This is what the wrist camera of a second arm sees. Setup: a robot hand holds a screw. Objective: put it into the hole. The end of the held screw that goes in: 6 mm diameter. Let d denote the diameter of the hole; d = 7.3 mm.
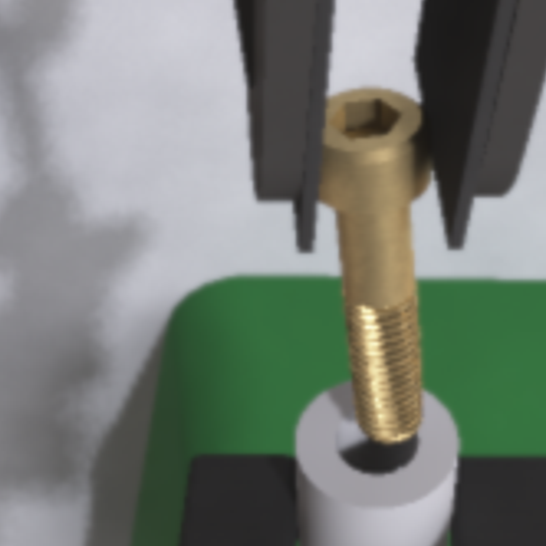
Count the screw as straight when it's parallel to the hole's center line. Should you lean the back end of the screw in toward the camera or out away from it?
toward
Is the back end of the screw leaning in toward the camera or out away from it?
away
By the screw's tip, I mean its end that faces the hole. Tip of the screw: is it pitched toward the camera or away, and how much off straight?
Toward, 6°
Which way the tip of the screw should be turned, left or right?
It should be turned to the left.
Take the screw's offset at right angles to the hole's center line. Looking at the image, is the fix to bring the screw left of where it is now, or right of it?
The fix is to bring it left.
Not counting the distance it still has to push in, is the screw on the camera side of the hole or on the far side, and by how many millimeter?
On the far side, 1 mm.
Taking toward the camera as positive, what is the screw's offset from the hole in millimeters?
-1 mm
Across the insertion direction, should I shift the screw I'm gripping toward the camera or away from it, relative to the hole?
I should shift it toward the camera.
